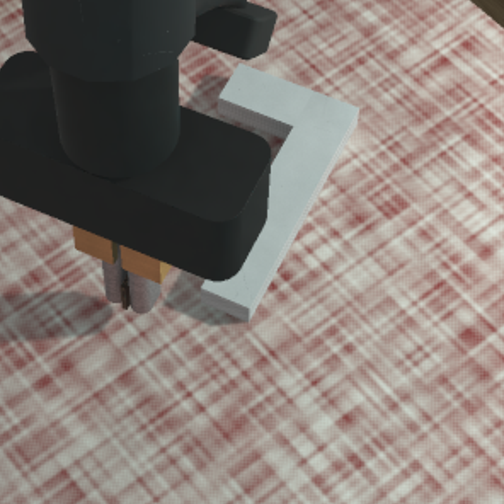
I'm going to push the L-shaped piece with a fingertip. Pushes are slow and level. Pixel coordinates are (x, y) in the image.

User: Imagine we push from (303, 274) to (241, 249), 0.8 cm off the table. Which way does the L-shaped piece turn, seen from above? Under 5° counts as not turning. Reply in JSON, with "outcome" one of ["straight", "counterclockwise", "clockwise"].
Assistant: {"outcome": "clockwise"}
